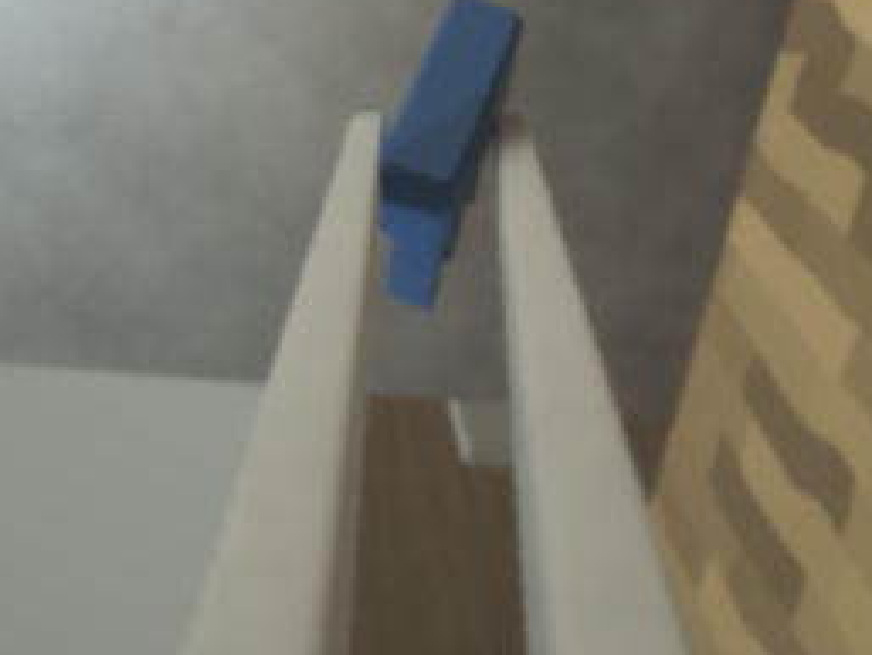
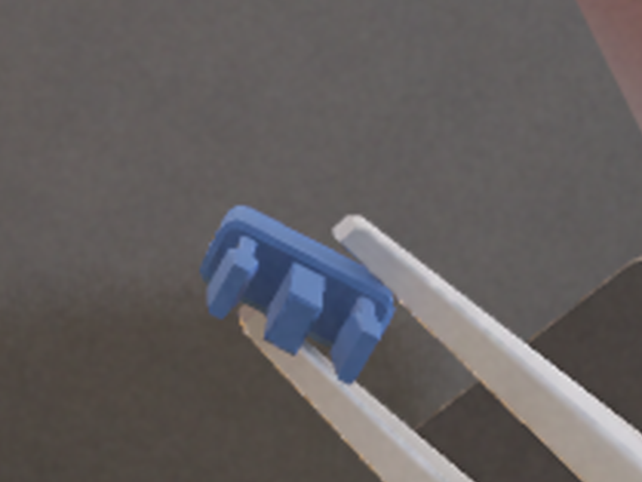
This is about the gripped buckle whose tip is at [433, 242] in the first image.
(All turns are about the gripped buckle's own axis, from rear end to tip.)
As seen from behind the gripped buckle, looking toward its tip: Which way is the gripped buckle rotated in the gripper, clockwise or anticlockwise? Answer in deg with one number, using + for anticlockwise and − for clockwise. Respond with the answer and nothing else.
-20
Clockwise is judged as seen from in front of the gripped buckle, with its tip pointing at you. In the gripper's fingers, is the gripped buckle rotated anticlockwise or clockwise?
anticlockwise
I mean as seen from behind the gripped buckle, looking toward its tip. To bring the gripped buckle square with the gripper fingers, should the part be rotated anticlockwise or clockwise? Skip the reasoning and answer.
anticlockwise
